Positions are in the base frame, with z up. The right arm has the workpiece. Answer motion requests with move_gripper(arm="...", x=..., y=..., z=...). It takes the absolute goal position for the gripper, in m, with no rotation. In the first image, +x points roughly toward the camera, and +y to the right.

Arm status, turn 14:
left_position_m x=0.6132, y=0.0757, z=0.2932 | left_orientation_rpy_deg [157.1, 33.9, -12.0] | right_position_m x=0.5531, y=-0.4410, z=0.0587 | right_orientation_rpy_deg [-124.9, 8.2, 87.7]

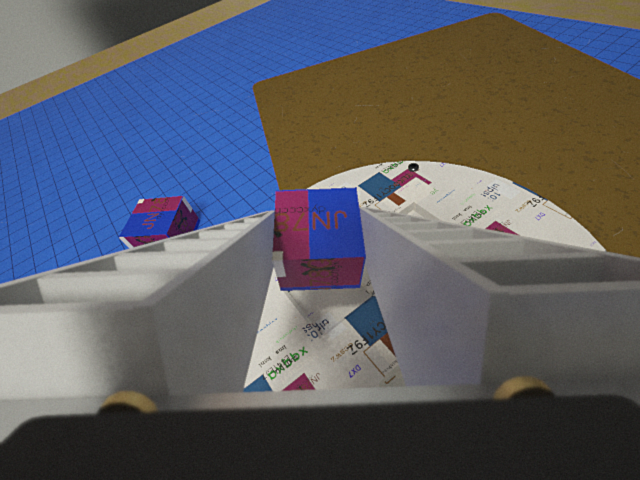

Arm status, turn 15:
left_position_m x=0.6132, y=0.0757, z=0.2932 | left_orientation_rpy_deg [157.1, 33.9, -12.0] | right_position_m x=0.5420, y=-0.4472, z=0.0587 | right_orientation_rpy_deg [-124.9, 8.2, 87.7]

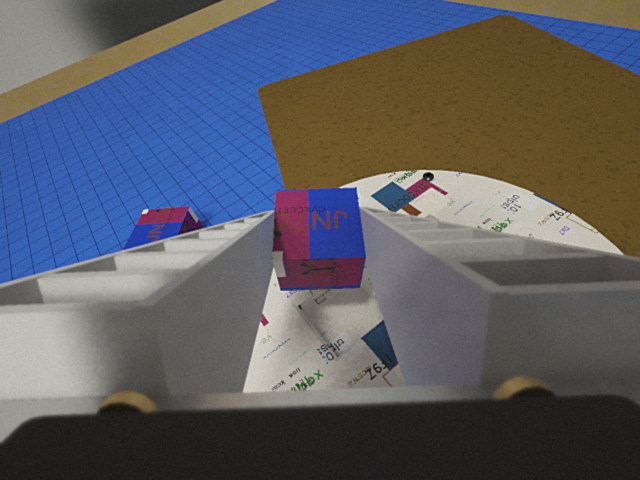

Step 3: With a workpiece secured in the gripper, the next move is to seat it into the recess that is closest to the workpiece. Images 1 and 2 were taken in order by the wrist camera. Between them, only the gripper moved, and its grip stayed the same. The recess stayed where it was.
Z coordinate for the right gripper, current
0.0587
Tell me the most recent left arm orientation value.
[157.1, 33.9, -12.0]
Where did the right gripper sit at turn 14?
x=0.5531, y=-0.4410, z=0.0587
